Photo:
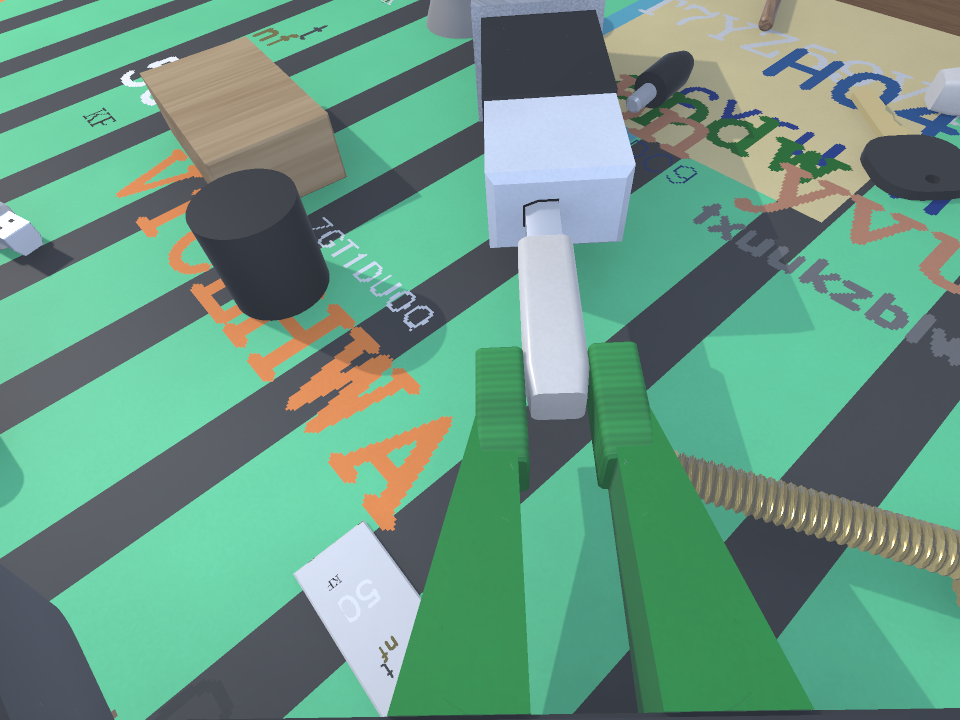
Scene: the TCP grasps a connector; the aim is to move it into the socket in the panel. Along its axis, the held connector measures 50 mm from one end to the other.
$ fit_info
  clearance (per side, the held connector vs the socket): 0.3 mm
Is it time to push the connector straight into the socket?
Yes. It's lined up and straight, so slide it straight in.
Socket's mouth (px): x=540, y=215
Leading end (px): x=541, y=215
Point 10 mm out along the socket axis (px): x=543, y=245
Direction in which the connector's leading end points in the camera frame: [0.00, -0.81, 0.59]
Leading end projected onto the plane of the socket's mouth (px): x=541, y=215
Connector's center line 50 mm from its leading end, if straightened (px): x=560, y=405
